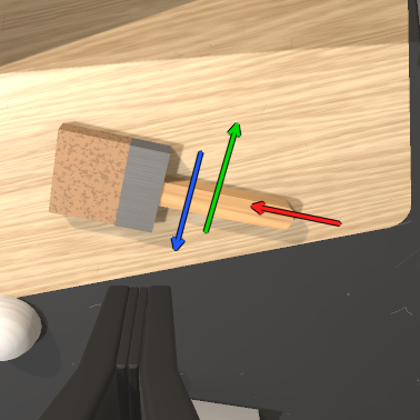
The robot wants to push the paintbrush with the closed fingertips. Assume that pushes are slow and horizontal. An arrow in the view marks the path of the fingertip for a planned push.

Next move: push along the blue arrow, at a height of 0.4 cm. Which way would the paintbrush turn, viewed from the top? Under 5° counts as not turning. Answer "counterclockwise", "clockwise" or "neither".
clockwise
